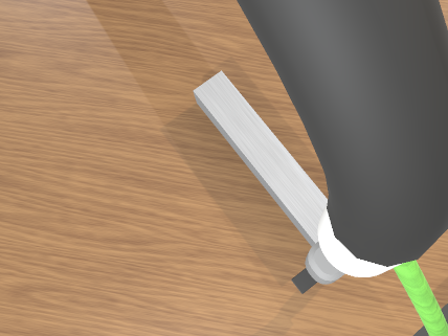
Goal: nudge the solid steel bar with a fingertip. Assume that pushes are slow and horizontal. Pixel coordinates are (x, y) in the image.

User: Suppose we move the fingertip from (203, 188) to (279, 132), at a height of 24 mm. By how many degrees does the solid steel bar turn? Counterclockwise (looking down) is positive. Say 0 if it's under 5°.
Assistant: -28
